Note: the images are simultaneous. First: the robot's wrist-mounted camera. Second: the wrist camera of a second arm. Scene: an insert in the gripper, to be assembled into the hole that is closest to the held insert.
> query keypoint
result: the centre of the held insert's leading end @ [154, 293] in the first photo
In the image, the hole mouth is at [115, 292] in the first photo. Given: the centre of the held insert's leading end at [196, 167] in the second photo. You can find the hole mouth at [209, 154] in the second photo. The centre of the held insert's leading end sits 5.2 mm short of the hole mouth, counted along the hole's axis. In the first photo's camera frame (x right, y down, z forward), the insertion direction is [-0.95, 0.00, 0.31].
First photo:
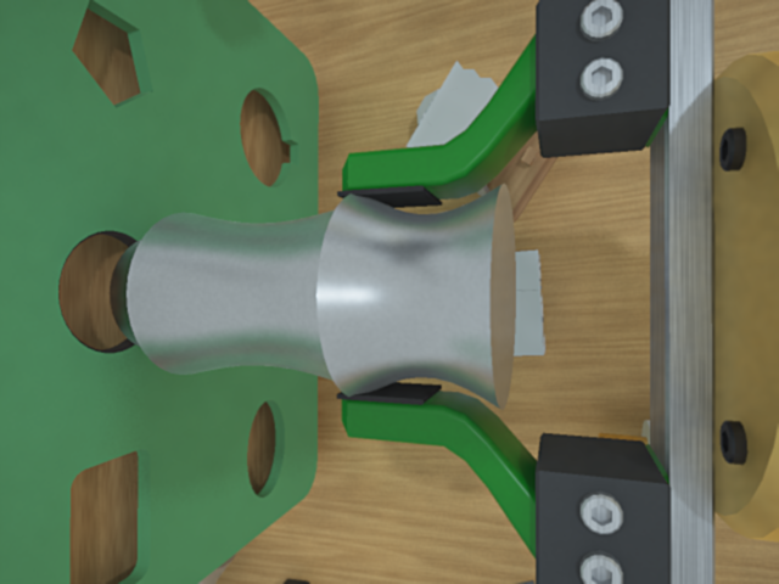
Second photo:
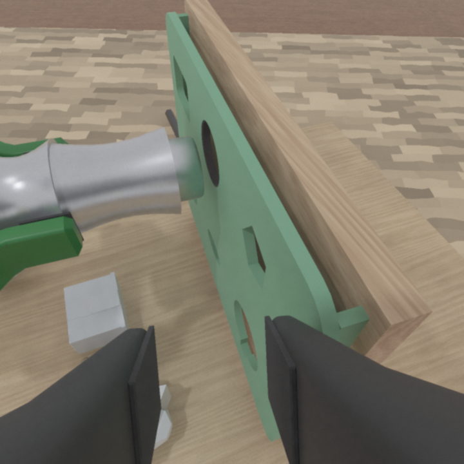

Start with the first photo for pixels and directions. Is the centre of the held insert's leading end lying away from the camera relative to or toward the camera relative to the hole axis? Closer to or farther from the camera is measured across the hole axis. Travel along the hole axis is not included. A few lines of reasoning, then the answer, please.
The first photo: tip at [154, 293], hole at [115, 292]
The second photo: tip at [196, 167], hole at [209, 154]
Let g be the gap along the axis, d the offset away from the first photo's camera, and s the offset downward in the first photo
s ≈ 0.3 mm
In the first photo it looks 7.1 mm out along the axis: 0.69 g + 0.73 d = 7.1
In the second photo it looks 5.7 mm out along the axis: 0.98 g + 0.12 d + 0.15 s = 5.7
Solving: g = 5.2 mm, d = 4.8 mm
Answer: away
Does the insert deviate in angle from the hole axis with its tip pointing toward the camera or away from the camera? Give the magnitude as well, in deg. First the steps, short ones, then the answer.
Tip at [154, 293]
50 mm back along its center line: [383, 295]
If it were straight, that would be at [385, 293]
The difference has a component of 1.4 px toward the camera
At about 1.86 px/mm, that's 1.4 / 1.86 = 0.8 mm
Its tail end leans asin(0.8 / 50) = 1° that way, so its tip points away from the camera
Answer: 1° away
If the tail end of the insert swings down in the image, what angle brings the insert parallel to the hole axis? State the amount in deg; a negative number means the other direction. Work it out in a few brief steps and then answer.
Tip at [154, 293]
50 mm back along its center line: [383, 295]
If it were straight, that would be at [385, 293]
The difference has a component of 1.9 px down in the image
At about 5.75 px/mm, that's 1.9 / 5.75 = 0.3 mm
Its tail end leans asin(0.3 / 50) = 0° that way
Answer: 0
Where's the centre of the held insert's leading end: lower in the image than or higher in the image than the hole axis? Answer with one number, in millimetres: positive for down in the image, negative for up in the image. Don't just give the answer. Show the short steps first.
Tip at [154, 293], hole at [115, 292]
Gap along the axis ≈ 5.2 mm
Pushed straight in, it lands at [134, 293]
Its miss has a component of 1.2 px down in the image
Scale that way ≈ 4.9 px/mm
Offset = 1.2 / 4.9 = 0.2 mm
Answer: 0.2
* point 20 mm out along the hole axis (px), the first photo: [198, 292]
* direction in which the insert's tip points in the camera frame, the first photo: [-0.94, -0.01, 0.33]
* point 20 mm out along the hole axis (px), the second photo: [155, 164]
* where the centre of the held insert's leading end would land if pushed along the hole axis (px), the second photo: [210, 164]
